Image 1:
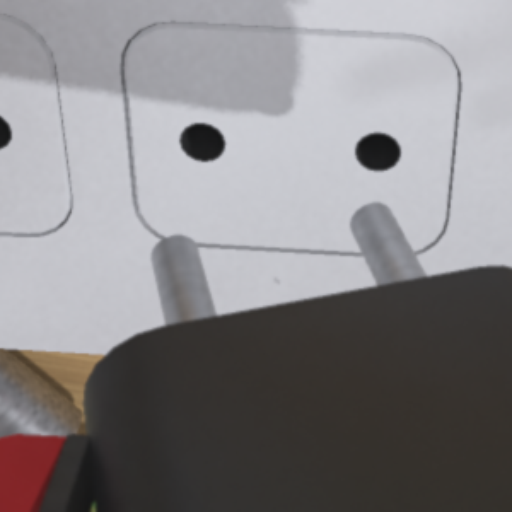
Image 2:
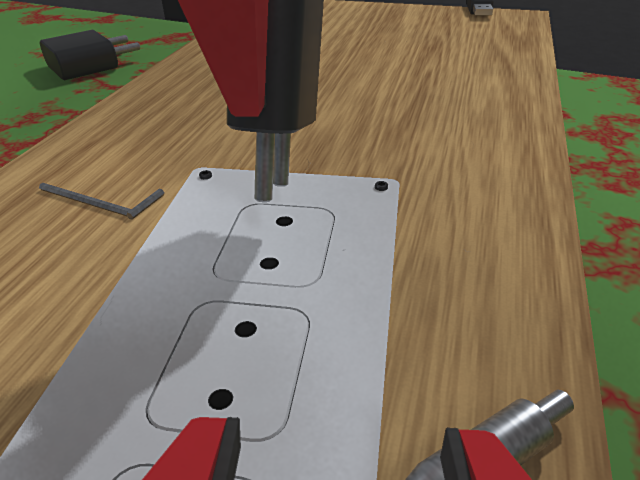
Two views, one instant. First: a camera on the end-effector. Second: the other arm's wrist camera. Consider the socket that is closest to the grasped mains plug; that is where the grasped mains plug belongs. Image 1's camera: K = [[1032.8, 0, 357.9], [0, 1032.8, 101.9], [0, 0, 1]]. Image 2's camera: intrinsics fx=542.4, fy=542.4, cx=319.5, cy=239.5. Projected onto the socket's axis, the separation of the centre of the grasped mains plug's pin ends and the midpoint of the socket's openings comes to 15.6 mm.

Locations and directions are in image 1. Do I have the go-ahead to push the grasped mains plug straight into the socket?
Not yet. Swing the grasped mains plug's back end 20.5° to the left, pivoting on its tip. Then push it straight in.
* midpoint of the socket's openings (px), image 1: [290, 147]
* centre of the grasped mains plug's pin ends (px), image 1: [274, 233]
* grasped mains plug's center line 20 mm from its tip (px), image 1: [334, 389]
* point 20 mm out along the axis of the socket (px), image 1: [266, 264]
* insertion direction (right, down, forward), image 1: [0.05, -0.49, 0.87]
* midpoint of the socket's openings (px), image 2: [277, 241]
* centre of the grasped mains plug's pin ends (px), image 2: [272, 192]
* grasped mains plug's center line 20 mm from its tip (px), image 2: [275, 112]
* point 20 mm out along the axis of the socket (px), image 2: [271, 178]
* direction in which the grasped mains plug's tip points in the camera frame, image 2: [-0.07, 0.95, 0.30]
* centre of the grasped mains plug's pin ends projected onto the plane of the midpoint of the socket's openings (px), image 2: [276, 240]
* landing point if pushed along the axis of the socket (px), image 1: [291, 145]
